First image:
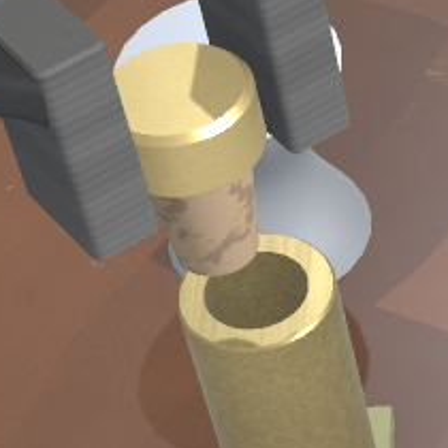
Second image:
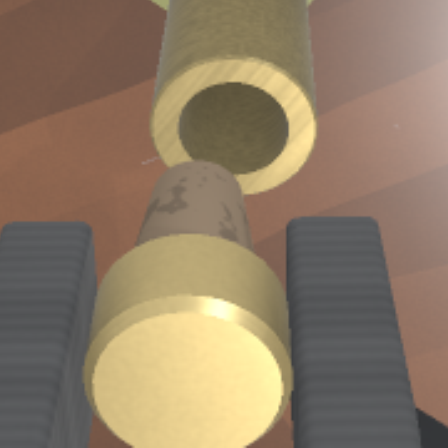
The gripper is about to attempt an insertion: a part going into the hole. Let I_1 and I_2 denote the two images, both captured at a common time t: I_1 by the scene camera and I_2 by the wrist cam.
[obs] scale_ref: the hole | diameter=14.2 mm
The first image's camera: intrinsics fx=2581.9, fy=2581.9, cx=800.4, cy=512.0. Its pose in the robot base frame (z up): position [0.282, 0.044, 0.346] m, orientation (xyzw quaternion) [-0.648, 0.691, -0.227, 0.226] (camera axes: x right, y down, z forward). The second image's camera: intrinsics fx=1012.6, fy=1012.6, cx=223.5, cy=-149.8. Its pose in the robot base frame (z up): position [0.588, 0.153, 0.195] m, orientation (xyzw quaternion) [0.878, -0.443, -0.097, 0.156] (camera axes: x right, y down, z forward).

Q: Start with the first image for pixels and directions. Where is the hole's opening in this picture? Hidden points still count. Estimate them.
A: [256, 290]
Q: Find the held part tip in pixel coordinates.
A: [218, 247]
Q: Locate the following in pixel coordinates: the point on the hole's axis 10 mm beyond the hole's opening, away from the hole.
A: [242, 238]
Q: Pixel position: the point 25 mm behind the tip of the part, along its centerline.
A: [177, 101]
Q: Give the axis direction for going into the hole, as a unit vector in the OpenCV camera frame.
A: [0.02, 0.61, 0.79]
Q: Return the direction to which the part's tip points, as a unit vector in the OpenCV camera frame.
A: [0.03, 0.65, 0.76]
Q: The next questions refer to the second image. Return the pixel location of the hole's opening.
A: [233, 129]
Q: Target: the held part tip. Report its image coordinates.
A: [197, 199]
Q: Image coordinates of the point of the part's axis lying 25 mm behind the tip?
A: [188, 370]
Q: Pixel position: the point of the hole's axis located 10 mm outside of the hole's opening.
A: [231, 181]
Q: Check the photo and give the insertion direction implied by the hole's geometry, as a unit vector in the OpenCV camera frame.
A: [0.03, -0.36, 0.93]
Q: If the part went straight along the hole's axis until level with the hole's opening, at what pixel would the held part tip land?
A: [202, 135]
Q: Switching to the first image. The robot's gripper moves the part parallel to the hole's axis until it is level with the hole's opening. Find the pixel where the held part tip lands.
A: [235, 308]
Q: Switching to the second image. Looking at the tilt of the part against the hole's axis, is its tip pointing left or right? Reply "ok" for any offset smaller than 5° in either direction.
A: ok
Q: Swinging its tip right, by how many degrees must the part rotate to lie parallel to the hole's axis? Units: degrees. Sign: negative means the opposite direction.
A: 1
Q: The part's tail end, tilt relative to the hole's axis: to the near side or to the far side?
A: Near side
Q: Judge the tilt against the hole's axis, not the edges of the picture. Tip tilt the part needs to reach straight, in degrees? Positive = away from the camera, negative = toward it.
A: -3°
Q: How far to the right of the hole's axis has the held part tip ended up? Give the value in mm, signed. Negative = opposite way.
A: -3.9
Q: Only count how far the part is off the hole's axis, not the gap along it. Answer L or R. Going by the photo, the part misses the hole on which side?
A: L
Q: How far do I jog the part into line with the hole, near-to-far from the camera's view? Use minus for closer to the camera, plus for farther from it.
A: -1.3 mm
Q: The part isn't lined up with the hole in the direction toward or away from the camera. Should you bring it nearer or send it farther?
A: Nearer
